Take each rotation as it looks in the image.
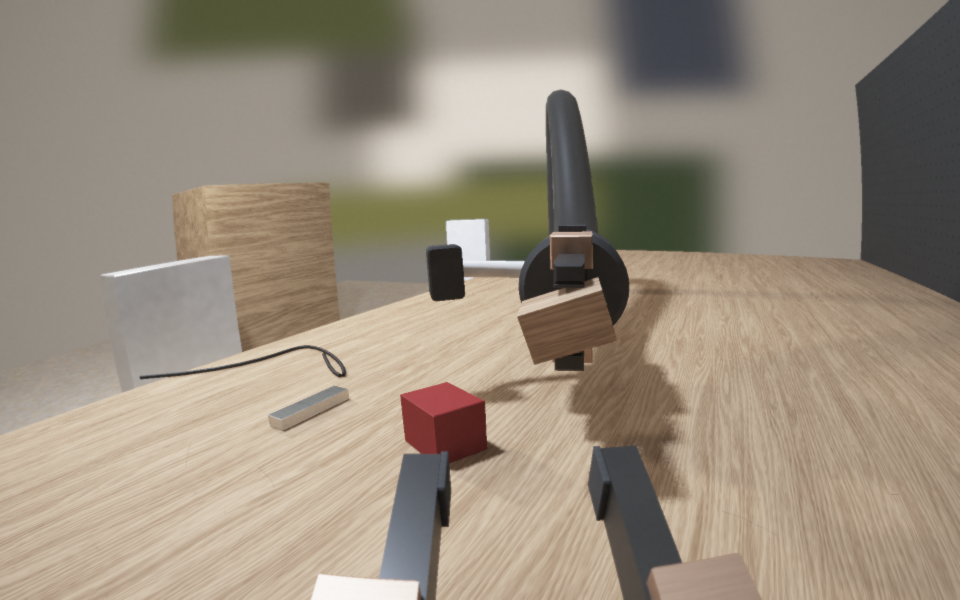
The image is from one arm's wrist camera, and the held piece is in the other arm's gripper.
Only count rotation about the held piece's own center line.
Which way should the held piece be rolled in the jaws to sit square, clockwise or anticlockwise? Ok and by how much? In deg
Clockwise, 17.4°
